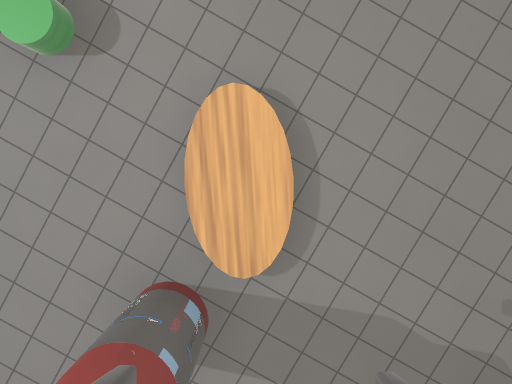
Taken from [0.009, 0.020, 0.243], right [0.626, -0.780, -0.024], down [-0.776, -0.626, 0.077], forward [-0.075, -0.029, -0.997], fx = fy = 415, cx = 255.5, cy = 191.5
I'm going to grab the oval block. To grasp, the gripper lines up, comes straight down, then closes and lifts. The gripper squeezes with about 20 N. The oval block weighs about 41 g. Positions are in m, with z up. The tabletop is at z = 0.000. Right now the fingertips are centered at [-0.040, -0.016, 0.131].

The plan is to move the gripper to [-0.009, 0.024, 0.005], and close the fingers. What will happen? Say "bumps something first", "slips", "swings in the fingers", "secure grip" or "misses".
secure grip
